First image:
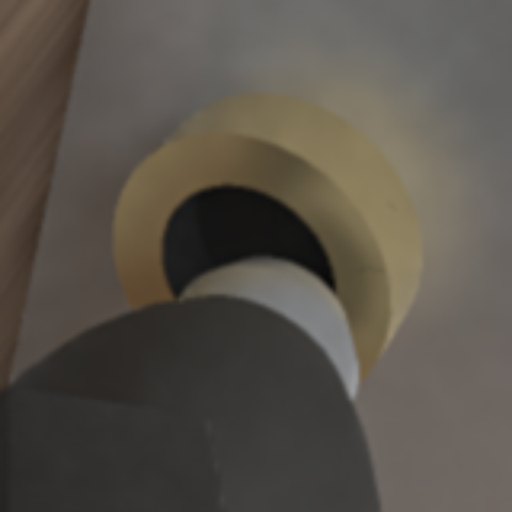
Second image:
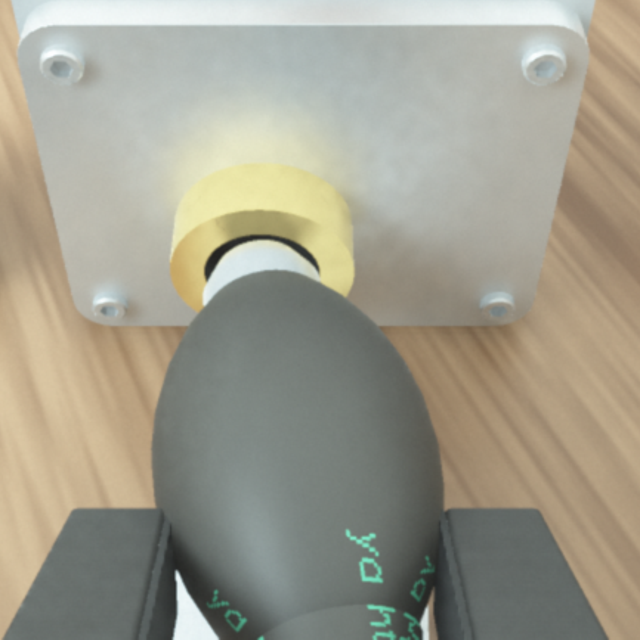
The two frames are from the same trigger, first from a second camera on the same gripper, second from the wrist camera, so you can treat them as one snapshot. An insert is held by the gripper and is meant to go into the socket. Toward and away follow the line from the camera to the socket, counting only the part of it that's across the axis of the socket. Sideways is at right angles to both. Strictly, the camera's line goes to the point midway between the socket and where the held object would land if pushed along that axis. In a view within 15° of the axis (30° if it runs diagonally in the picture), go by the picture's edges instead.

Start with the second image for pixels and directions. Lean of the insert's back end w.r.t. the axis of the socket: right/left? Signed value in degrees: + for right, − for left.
10
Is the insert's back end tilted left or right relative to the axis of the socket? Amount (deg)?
10 deg right
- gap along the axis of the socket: 3.6 mm
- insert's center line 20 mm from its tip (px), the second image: [282, 393]
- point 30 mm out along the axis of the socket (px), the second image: [254, 472]
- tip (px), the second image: [258, 271]
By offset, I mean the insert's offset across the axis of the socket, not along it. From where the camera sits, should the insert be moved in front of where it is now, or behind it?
behind
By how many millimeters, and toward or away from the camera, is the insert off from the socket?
4.4 mm toward the camera.
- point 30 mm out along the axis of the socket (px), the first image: [80, 480]
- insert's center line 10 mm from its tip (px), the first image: [237, 401]
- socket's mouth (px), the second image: [262, 273]
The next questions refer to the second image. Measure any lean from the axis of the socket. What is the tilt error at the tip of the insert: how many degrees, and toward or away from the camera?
4° away from the camera
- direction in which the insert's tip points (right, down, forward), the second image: [-0.17, -0.65, 0.74]
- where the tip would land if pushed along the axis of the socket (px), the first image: [297, 293]
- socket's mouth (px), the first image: [246, 272]
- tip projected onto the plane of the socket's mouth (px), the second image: [259, 251]
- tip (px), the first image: [281, 315]
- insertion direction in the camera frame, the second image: [0.00, -0.71, 0.71]
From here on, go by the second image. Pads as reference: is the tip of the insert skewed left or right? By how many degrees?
10 deg left
